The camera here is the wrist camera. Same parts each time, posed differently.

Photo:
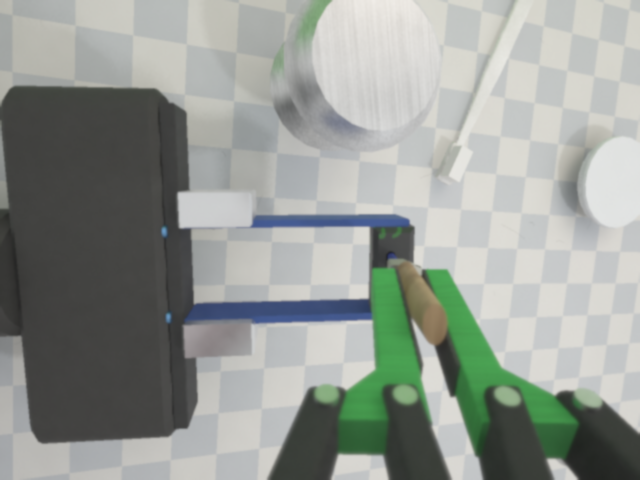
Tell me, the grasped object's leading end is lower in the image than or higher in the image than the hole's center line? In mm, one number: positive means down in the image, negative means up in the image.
0.0

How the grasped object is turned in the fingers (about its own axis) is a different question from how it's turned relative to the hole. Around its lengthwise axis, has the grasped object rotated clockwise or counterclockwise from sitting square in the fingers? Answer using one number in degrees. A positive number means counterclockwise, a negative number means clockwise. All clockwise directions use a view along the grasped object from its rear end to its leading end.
0.0

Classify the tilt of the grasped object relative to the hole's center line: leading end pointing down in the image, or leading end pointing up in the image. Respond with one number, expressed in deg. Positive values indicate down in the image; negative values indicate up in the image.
0.0

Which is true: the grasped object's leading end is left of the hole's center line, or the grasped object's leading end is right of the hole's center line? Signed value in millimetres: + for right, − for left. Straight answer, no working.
0.0

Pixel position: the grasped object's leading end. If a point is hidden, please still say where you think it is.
(391, 260)

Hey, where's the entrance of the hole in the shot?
(390, 260)

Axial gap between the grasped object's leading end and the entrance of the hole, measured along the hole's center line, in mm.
Unclear when looking along the axis: roughly 0 to 6 mm. A look from the side would help.

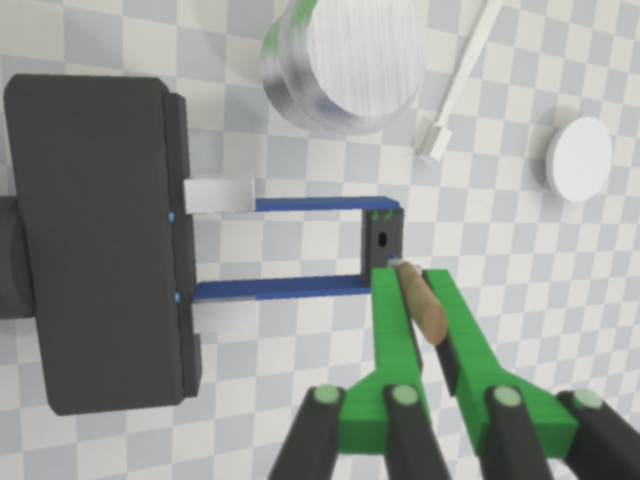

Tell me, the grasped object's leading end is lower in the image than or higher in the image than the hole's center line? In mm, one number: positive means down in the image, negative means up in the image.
4.4

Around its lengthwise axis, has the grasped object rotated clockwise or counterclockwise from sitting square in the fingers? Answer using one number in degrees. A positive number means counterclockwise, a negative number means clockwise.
0.0

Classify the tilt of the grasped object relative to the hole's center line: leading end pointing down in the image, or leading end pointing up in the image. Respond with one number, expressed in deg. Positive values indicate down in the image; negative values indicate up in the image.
4.3

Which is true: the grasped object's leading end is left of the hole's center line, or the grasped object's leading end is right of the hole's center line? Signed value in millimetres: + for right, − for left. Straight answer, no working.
0.3

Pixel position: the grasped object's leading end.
(391, 260)

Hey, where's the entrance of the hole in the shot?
(382, 239)

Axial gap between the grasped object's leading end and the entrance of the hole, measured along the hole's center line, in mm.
17.5 mm

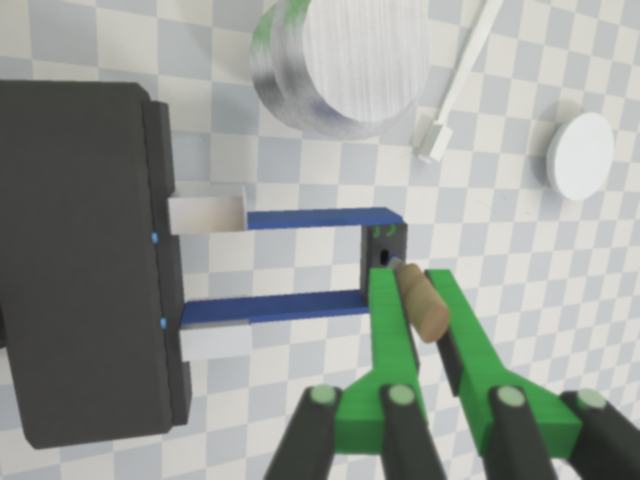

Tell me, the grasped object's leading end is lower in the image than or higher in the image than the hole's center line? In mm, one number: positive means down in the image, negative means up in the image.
0.0

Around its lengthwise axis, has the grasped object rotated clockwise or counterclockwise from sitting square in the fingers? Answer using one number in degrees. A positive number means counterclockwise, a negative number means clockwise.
-27.0

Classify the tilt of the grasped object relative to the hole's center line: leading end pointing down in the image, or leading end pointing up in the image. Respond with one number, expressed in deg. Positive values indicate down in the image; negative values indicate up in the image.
6.9

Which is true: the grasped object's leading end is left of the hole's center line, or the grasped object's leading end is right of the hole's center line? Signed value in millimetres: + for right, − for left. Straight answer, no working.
1.8

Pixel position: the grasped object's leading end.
(391, 260)

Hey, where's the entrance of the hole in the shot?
(384, 257)

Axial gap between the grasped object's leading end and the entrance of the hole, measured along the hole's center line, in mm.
4.1 mm

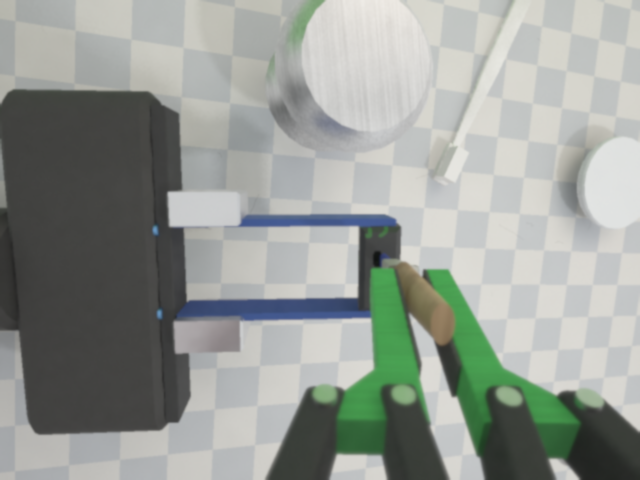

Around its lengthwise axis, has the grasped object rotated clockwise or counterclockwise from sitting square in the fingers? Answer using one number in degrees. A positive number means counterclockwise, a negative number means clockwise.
0.0

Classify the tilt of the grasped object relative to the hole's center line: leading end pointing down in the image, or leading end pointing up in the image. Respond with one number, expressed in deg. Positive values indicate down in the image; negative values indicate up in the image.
0.0

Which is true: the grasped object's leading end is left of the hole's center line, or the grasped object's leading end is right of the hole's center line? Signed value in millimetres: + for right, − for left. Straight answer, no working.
2.2

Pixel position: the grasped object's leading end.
(383, 261)

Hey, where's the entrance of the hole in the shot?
(377, 259)

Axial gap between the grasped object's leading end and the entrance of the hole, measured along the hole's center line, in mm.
Unclear when looking along the axis: roughly 0 to 9 mm. A look from the side would help.
